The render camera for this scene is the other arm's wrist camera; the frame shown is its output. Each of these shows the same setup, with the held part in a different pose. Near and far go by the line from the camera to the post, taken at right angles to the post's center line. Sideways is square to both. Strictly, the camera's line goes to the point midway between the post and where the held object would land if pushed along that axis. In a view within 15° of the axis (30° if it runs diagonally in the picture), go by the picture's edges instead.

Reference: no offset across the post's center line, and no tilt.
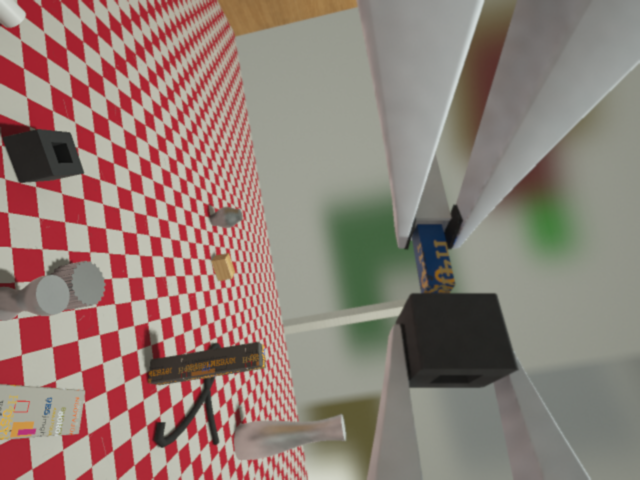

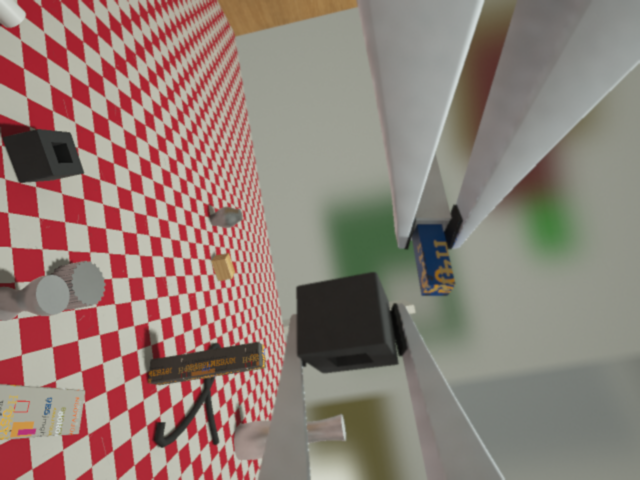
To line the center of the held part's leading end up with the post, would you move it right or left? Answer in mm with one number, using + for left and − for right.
-29.9
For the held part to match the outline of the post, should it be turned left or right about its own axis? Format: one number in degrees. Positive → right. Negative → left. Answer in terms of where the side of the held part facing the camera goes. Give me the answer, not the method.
18
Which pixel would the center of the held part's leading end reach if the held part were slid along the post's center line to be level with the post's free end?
(344, 292)

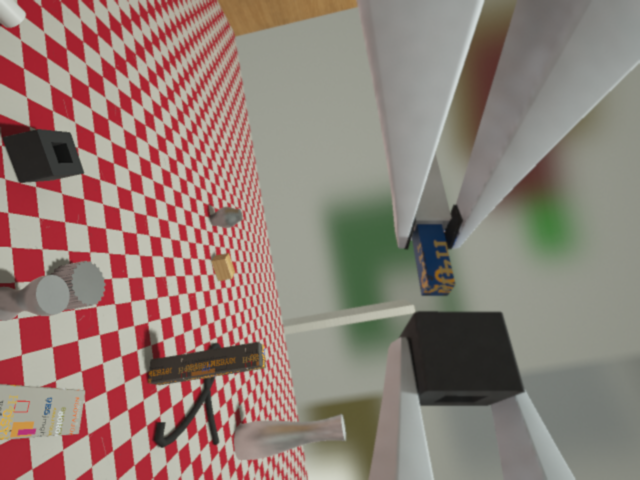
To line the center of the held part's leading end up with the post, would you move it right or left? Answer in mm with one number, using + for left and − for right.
0.3
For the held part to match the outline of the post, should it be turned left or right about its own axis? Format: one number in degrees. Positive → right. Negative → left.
0
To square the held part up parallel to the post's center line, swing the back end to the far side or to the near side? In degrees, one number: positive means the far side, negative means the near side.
0
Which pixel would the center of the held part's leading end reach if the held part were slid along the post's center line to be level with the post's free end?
(439, 292)

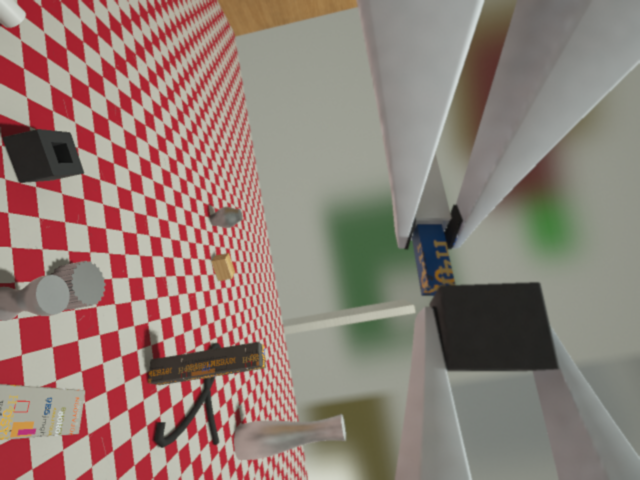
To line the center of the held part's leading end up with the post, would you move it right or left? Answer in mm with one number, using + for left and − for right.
11.2
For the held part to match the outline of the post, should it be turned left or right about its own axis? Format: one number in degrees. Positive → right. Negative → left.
10
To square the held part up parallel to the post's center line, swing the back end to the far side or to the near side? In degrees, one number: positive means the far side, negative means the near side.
-10
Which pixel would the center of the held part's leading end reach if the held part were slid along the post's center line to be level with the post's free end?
(473, 276)

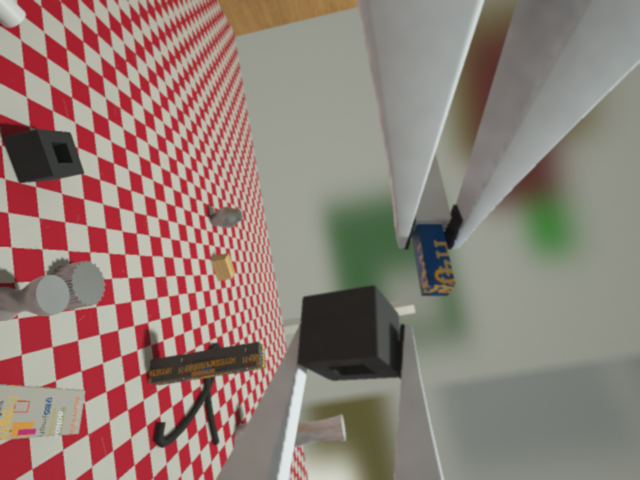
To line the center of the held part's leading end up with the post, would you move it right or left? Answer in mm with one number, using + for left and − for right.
-28.5
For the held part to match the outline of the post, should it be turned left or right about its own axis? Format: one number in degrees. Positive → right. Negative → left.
27
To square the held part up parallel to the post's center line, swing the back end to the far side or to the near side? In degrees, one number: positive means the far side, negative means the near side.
1
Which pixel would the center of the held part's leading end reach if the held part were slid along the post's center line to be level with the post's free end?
(351, 298)

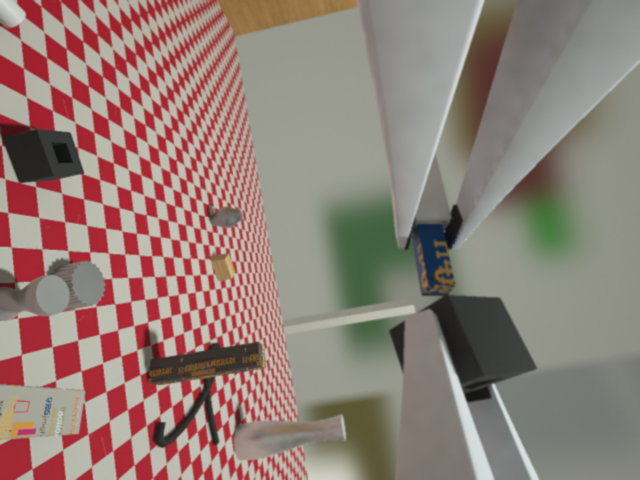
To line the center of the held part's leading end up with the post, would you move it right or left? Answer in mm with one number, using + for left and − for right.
0.3
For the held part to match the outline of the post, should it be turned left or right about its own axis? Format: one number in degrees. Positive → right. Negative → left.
-30
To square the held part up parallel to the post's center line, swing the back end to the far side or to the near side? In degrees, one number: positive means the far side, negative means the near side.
-4
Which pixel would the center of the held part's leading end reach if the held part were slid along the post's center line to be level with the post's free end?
(438, 287)

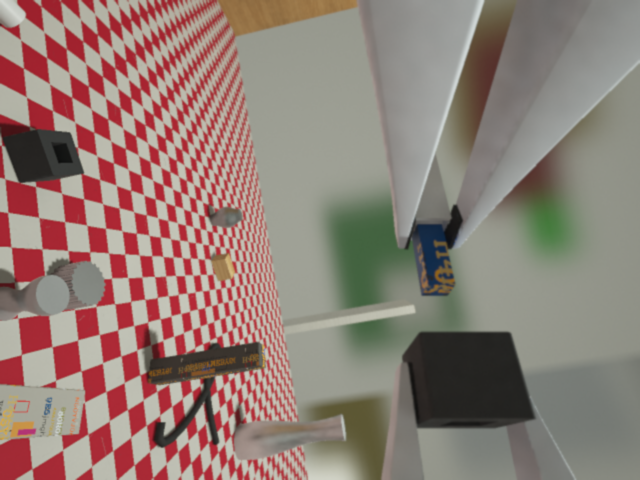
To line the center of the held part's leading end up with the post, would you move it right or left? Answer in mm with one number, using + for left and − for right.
0.8
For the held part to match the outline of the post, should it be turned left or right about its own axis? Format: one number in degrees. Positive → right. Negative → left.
0
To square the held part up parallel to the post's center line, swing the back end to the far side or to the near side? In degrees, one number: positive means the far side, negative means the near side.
0
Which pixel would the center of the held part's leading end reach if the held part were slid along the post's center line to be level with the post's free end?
(440, 290)

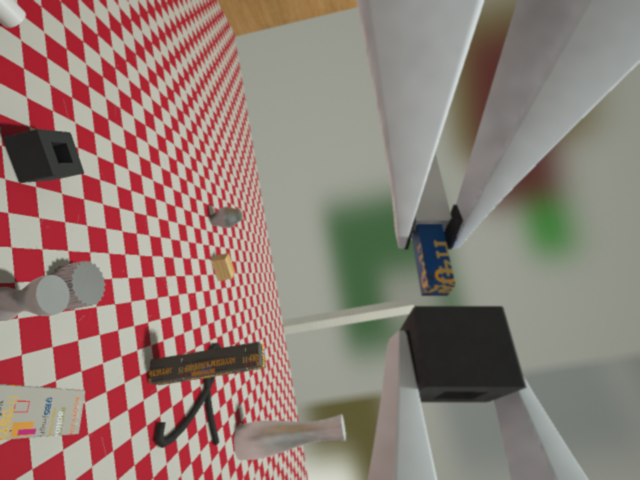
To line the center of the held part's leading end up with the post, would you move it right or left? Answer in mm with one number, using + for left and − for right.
0.5
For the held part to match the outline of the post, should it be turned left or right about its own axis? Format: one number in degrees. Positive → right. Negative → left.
0
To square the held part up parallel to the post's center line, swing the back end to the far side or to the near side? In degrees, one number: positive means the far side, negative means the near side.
0
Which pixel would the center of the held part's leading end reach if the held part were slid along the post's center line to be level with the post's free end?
(439, 288)
